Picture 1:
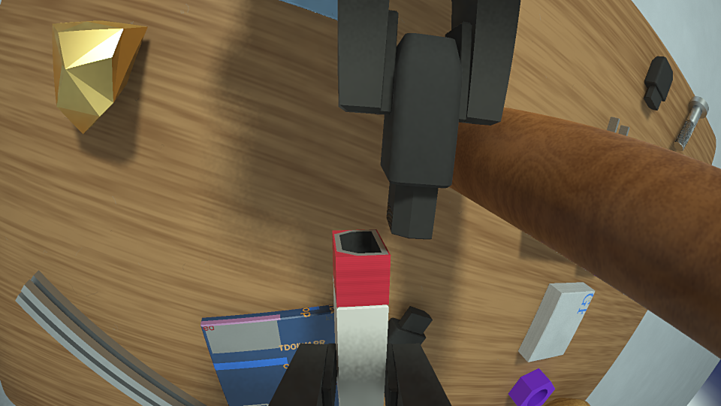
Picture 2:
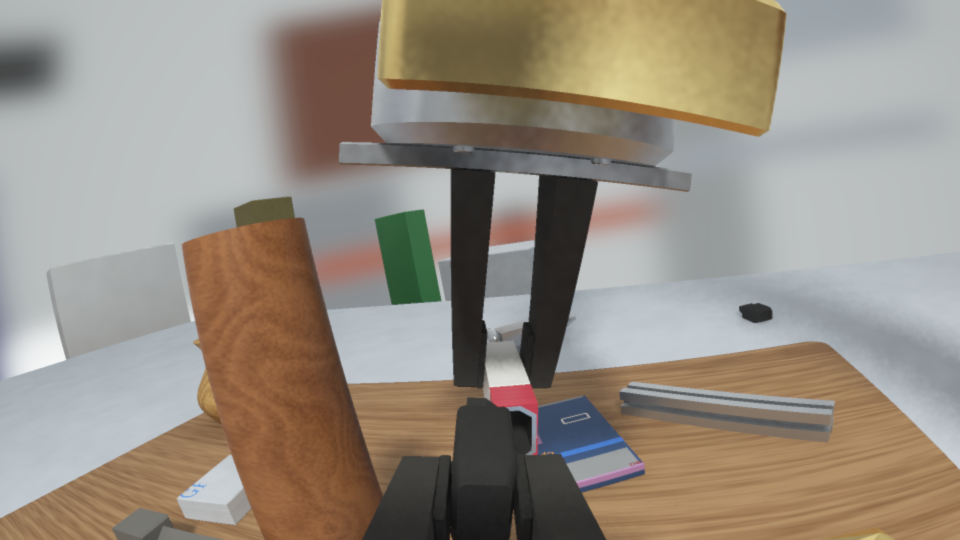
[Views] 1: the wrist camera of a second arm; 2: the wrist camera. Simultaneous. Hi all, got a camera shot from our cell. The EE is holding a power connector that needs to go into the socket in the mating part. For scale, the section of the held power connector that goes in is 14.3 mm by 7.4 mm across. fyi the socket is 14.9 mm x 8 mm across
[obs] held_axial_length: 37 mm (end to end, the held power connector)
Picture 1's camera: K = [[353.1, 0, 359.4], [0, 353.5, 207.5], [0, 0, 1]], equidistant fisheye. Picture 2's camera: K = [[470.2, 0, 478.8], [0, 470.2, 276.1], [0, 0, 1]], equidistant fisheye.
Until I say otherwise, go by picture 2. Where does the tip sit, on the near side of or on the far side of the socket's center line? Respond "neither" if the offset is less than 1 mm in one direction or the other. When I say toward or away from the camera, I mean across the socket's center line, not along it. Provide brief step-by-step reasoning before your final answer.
Picture 2: tip at (481, 424), socket at (516, 435)
Picture 1: tip at (406, 226), socket at (358, 241)
Let g be the gap along the axis, d the offset away from picture 2's camera, and s the offset to the right in picture 2
s ≈ -7.9 mm
In picture 2 it looks -4.7 mm out along the axis: 0.54 g + 0.84 d + 0.05 s = -4.7
In picture 1 it looks 3.0 mm out along the axis: 0.95 g + 0.32 d - 0.08 s = 3.0
Solving: g = 5.4 mm, d = -8.6 mm
Answer: near side

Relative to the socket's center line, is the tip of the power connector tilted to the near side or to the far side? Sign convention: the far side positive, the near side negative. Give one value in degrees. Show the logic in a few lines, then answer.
Tip at (481, 424)
30 mm back along its center line: (482, 500)
If it were straight, that would be at (493, 504)
The difference has a component of 5.8 px to the near side
At about 4.05 px/mm, that's 5.8 / 4.05 = 1.4 mm
Its rear end leans asin(1.4 / 30) = 3° that way, so its tip points to the far side
Answer: 3

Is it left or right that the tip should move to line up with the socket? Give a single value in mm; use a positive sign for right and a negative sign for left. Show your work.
Tip at (481, 424), socket at (516, 435)
Gap along the axis ≈ 5.4 mm
Pushed straight in, it lands at (480, 413)
Its miss has a component of 31.2 px left
Scale that way ≈ 3.96 px/mm
Offset = 31.2 / 3.96 = 7.9 mm
Answer: 7.9

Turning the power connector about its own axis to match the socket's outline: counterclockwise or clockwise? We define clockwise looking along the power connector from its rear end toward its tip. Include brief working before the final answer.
Across its tip, its midline runs from (465, 423) to (497, 424)
Matched to the socket, that would run from (465, 425) to (497, 423)
So it's rolled about 5° clockwise
Answer: counterclockwise

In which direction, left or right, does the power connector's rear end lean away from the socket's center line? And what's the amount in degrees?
3° left

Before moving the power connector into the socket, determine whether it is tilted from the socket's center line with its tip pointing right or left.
right
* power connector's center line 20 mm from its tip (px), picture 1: (416, 127)
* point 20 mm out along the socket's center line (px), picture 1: (358, 151)
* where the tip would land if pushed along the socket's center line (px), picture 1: (405, 251)
